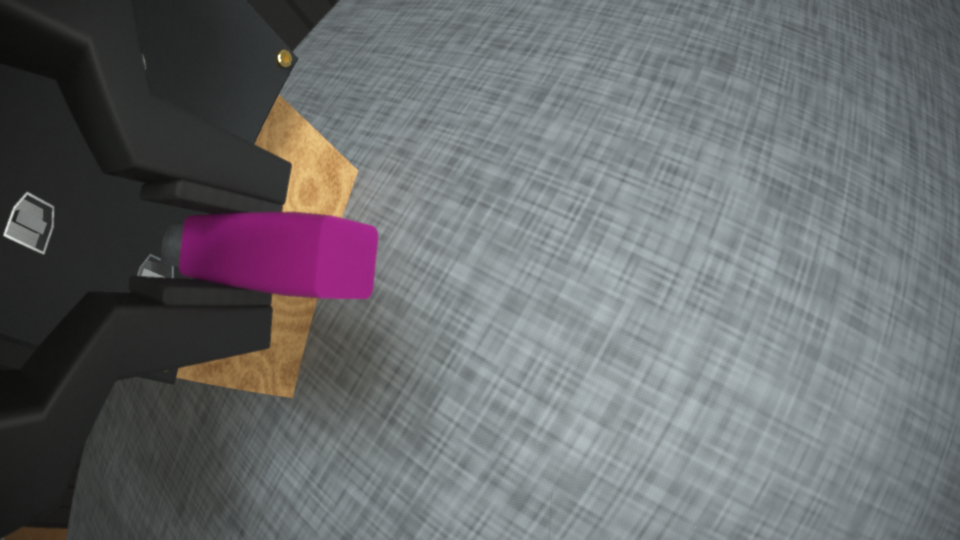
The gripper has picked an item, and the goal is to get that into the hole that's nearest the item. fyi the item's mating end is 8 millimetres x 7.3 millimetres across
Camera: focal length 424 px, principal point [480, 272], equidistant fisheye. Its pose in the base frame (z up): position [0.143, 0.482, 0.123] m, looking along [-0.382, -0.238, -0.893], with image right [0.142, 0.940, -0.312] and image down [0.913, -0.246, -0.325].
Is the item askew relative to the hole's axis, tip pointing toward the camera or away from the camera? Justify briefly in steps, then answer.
If it were straight, the item would be seen about 28° from end-on
It's seen about 26° from end-on
Its back end leans 28 - 26 = 2° toward the camera, so its tip points away from the camera
So: away
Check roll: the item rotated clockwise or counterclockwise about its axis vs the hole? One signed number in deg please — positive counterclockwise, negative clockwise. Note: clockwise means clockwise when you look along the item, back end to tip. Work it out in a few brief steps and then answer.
Across its tip, its midline runs from [177, 265] to [181, 226]
Matched to the hole, that would run from [173, 263] to [185, 228]
So it's rolled about 16° counterclockwise
So: 16
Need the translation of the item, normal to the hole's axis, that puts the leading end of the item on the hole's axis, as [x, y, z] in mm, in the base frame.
[6.4, -2.4, -3.2]
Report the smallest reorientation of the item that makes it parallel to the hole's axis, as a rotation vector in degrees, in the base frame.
[-2, 1, 0]
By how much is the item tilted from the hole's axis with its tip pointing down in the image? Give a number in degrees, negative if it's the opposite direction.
1
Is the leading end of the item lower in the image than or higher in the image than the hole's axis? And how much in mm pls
7.3 mm higher
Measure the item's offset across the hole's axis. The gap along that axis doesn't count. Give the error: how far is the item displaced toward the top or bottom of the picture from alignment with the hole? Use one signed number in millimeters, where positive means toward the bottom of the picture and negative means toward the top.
-7.3 mm
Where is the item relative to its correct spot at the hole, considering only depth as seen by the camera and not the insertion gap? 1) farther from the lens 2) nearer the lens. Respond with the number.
2
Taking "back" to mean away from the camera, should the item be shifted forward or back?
back
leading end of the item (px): [179, 245]
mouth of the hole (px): [155, 278]
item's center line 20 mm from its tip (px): [231, 250]
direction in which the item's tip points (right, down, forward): [-0.91, -0.08, 0.40]
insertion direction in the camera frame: [-0.93, -0.09, 0.36]
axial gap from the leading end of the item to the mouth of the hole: 12.5 mm
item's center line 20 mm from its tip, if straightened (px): [235, 252]
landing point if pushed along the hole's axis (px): [154, 243]
